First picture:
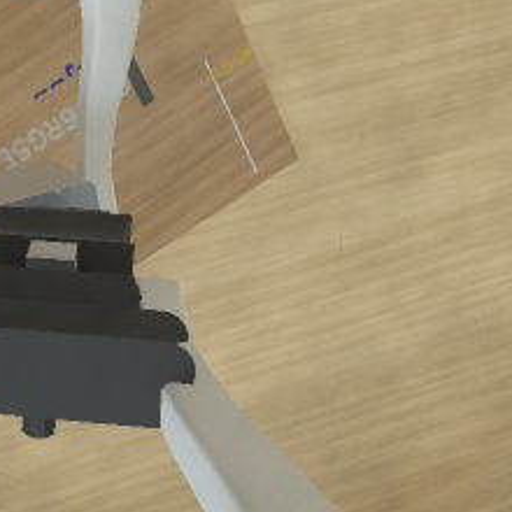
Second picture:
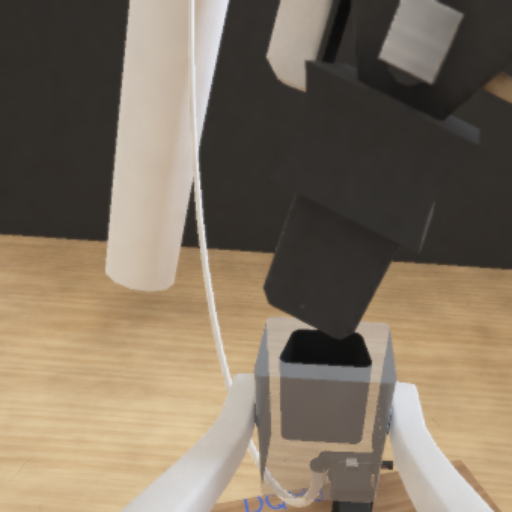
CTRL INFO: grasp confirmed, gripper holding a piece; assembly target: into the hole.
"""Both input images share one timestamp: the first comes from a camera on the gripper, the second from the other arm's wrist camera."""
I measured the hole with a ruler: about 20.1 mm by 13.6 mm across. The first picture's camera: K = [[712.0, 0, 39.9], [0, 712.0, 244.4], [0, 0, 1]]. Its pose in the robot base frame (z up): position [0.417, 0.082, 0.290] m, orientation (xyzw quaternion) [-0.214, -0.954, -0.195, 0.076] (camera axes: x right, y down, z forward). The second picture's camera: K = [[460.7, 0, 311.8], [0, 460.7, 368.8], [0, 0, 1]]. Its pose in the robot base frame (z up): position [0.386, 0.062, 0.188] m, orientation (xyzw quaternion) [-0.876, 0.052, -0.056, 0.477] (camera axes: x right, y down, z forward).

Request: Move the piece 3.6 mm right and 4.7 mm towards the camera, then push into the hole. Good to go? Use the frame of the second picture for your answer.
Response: No. That move goes the wrong way. Tilt the piece's rear end 19° left, pivoting on its tip. Turn it 15° counterclockwise, as seen from its rear end. Move the piece 3.6 mm right and 4.7 mm away from the camera. Then guide it straight in.
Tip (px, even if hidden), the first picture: (67, 232)
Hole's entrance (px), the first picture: (44, 243)
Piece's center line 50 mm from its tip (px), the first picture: (47, 333)
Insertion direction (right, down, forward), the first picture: [-0.22, -0.25, 0.94]
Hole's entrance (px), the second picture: (326, 346)
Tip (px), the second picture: (311, 310)
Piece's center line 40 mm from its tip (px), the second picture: (405, 95)
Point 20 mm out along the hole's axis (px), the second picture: (331, 264)
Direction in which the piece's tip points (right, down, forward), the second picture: [-0.35, 0.73, 0.59]
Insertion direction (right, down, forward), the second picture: [-0.03, 0.79, 0.62]
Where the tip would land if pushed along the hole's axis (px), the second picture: (309, 358)
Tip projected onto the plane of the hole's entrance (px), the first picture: (54, 220)
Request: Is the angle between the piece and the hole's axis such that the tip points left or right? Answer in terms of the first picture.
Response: Right
